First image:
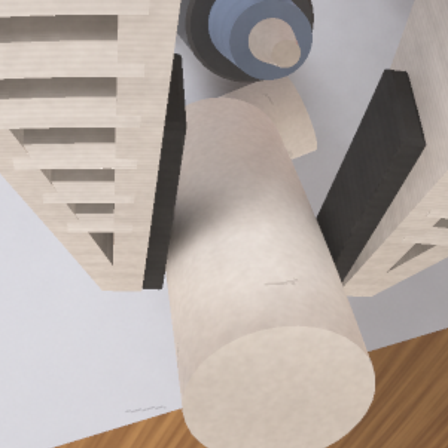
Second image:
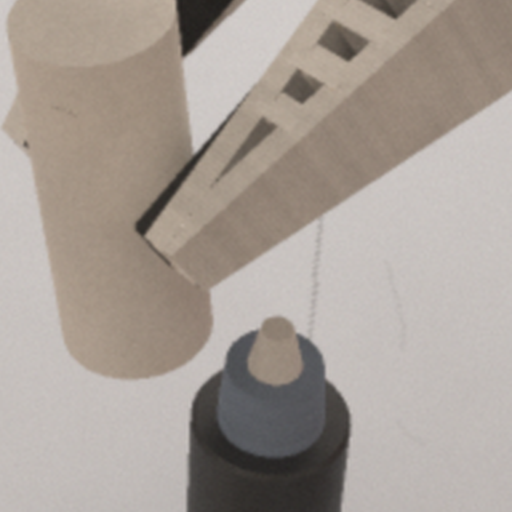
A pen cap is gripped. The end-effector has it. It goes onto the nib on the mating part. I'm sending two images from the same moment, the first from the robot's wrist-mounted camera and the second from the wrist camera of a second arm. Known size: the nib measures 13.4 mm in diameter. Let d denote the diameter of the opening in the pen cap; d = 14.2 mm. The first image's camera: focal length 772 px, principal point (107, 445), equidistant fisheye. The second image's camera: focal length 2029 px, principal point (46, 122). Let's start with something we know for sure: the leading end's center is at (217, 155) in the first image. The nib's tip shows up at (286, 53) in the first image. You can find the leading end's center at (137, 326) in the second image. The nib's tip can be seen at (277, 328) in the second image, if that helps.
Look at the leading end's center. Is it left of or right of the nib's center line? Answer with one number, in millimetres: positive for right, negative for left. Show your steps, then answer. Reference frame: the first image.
Leading end at (217, 155), nib at (286, 53)
Gap along the axis ≈ 2.0 mm
Pushed straight on, it lands at (213, 149)
Its miss has a component of 63.3 px left
Scale that way ≈ 7.14 px/mm
Offset = 63.3 / 7.14 = 8.9 mm
=> -8.9
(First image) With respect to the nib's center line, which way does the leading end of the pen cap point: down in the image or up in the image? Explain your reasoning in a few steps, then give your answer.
Leading end at (217, 155)
30 mm back along its center line: (254, 292)
If it were straight, that would be at (285, 276)
The difference has a component of 16.1 px down in the image
At about 7.94 px/mm, that's 16.1 / 7.94 = 2.0 mm
Its rear end leans asin(2.0 / 30) = 4° that way, so its leading end points up in the image
=> Up
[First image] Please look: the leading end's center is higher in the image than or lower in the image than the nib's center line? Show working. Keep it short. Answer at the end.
Leading end at (217, 155), nib at (286, 53)
Gap along the axis ≈ 2.0 mm
Pushed straight on, it lands at (213, 149)
Its miss has a component of 97.3 px down in the image
Scale that way ≈ 6.79 px/mm
Offset = 97.3 / 6.79 = 14.3 mm
=> Lower
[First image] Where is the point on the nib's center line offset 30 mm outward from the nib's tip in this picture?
(380, 145)
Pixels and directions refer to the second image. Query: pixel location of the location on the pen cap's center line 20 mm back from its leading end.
(118, 199)
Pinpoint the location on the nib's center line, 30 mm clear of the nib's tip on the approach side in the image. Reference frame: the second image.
(292, 140)
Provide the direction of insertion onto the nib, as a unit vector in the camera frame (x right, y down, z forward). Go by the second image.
[0.02, 0.75, 0.66]
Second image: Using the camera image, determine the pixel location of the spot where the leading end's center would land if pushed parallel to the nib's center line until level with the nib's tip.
(137, 338)
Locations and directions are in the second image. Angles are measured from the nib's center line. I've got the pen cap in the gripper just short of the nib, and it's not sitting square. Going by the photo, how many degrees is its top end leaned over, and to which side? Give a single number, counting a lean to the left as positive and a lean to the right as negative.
7°
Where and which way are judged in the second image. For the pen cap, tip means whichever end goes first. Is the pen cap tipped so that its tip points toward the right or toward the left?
Its tip points toward the right.
